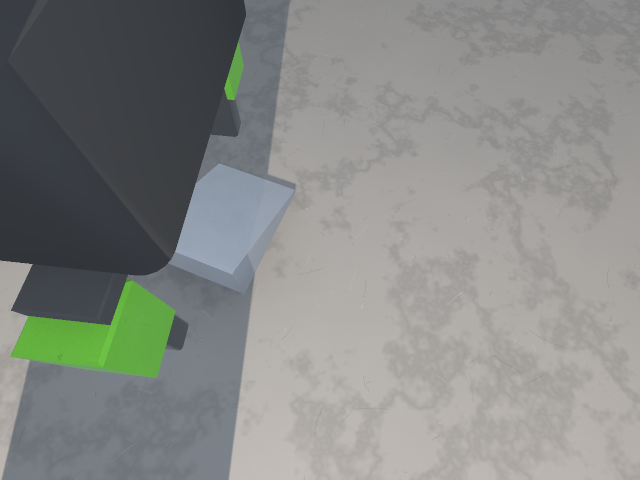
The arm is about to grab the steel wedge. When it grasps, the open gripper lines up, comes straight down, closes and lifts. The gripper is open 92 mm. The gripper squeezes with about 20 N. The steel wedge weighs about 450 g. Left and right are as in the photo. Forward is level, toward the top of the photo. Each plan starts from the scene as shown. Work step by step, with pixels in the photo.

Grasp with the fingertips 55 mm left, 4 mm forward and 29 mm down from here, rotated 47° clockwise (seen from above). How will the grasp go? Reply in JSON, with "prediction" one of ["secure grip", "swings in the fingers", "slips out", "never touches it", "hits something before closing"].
Open fingertips: (19, 287) and (188, 191)
Their height above the table: 12 mm
Way in: a finger hits the steel wedge at (192, 195).
Answer: {"prediction": "hits something before closing"}

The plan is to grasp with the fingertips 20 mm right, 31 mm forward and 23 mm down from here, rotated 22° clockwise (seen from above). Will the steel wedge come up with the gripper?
Open fingertips: (207, 256) and (299, 128)
Their height above the table: 18 mm
Way in: a finger hits the steel wedge at (208, 260).
Answer: No.

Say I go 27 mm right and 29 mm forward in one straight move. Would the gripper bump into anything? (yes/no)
Path of the gripper's tip: (199, 217) to (263, 163)
Height above the table: 41 mm to 41 mm
Nothing is in the way.
Answer: no
